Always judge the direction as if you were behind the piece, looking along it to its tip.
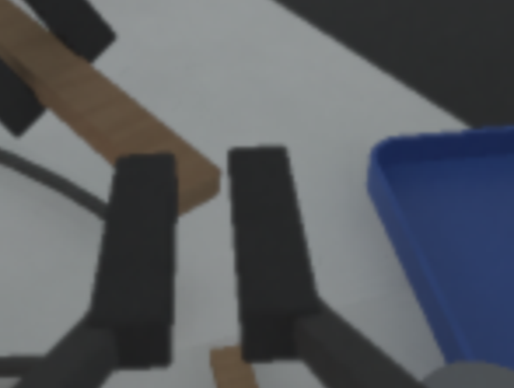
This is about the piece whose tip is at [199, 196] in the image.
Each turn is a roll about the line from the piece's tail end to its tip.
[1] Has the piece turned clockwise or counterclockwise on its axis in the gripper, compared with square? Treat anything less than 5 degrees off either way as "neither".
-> Counterclockwise
